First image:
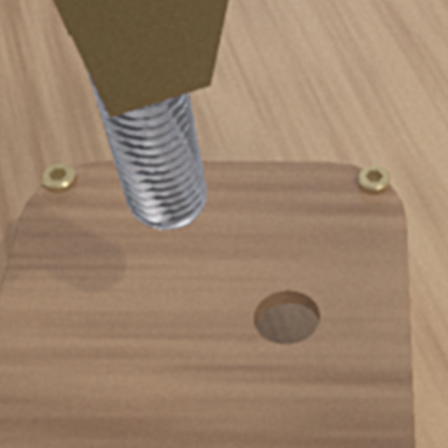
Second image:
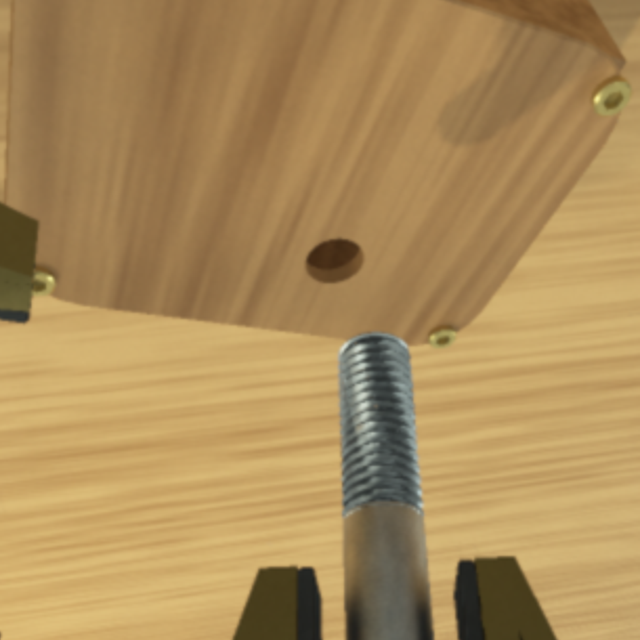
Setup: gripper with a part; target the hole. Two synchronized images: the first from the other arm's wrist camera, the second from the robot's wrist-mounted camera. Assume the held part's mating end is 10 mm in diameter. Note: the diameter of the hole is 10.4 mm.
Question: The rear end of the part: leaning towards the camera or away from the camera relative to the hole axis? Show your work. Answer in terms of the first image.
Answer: If it were straight, the part would be seen about 44° from end-on
It's seen about 35° from end-on
Its rear end leans 44 - 35 = 9° towards the camera, so its leading end points away from the camera
Answer: towards
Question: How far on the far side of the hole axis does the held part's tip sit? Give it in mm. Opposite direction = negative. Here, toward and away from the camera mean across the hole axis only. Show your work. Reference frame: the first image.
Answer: The first image: leading end at [167, 198], hole at [286, 316]
The second image: leading end at [373, 353], hole at [334, 261]
Let g be the gap along the axis, d the offset away from the first image's camera, and s the offset to the right in the first image
s ≈ -13.4 mm
In the first image it looks 16.2 mm out along the axis: 0.59 g + 0.81 d + 0.06 s = 16.2
In the second image it looks 2.4 mm across the axis (right is positive): 0.95 d - 0.33 s = 2.4
Solving: g = 31.7 mm, d = -2.1 mm
Answer: -2.1
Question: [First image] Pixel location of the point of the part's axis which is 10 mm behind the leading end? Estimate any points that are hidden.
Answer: [155, 149]
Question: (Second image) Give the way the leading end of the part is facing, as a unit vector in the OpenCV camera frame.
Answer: [-0.01, -0.85, 0.53]
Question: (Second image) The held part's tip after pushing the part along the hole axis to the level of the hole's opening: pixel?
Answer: [335, 198]
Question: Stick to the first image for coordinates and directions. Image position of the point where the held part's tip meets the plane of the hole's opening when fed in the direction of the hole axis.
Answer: [202, 341]
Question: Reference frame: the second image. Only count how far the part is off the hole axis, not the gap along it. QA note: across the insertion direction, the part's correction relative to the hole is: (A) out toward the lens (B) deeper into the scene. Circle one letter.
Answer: B
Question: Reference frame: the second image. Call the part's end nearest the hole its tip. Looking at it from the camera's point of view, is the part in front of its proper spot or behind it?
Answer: front
